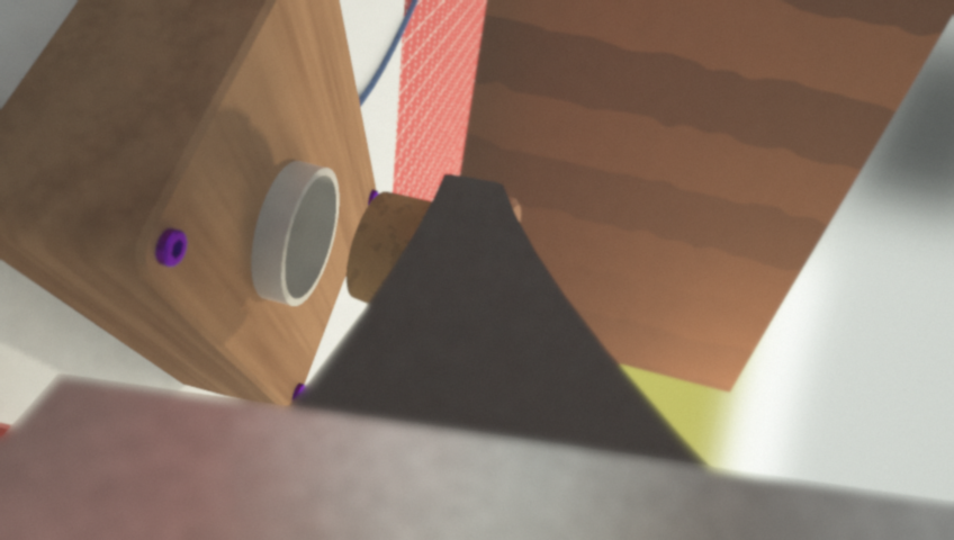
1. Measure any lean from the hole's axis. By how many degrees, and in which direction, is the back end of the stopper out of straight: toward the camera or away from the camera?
5°, toward the camera

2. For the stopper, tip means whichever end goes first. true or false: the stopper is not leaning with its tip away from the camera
false

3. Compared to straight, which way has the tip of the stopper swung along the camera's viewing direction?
Away from the camera

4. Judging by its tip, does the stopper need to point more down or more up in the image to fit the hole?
down

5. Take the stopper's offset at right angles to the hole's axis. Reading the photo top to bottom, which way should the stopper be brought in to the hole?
Toward the bottom

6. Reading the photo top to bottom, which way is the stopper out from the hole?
Toward the top

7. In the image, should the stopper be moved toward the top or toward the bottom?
Bottom

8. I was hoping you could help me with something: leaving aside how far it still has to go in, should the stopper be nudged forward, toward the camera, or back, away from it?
forward
